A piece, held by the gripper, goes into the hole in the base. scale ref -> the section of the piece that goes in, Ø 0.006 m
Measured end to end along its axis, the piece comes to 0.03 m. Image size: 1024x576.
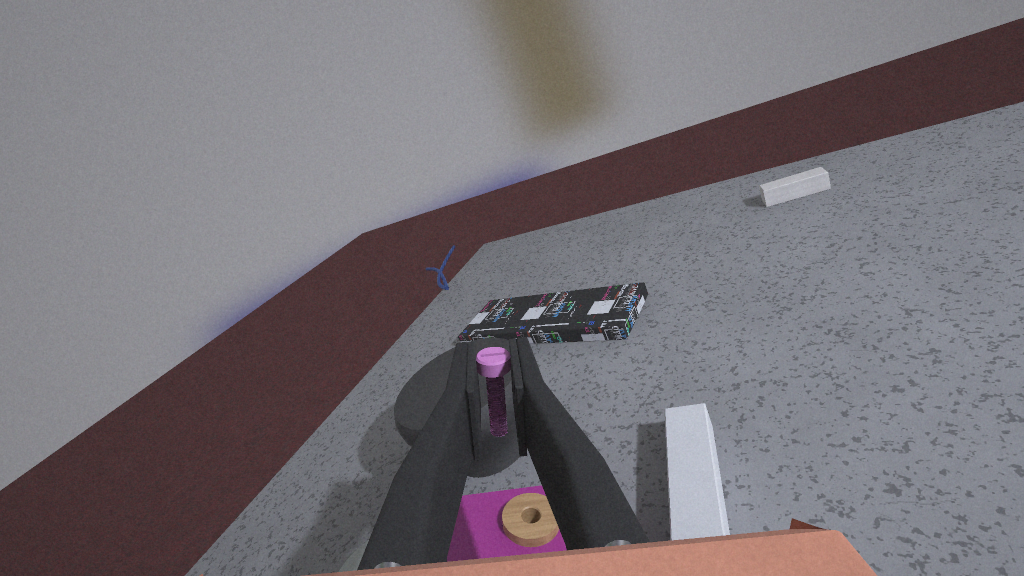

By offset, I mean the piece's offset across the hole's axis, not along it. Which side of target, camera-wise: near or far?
Near.

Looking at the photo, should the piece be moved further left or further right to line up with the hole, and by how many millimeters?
Further right, 9.2 mm

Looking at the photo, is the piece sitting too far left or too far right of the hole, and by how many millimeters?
Too far left, 9.2 mm

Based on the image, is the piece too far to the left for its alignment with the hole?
Yes
